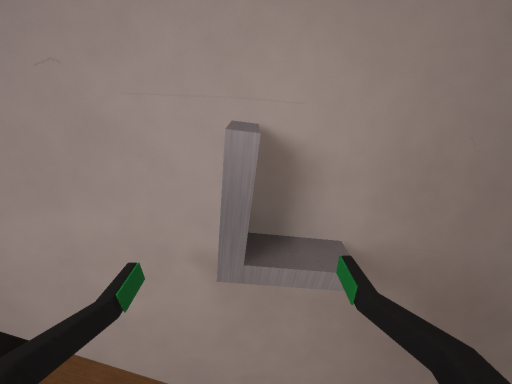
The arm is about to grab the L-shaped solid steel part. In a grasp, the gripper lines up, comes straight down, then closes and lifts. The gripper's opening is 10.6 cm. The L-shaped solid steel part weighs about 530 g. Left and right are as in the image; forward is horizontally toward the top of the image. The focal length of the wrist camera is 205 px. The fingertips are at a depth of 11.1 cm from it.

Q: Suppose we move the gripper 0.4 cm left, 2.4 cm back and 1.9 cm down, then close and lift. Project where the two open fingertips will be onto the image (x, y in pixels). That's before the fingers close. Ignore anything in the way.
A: (158, 274) and (314, 269)

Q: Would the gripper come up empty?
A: Yes.
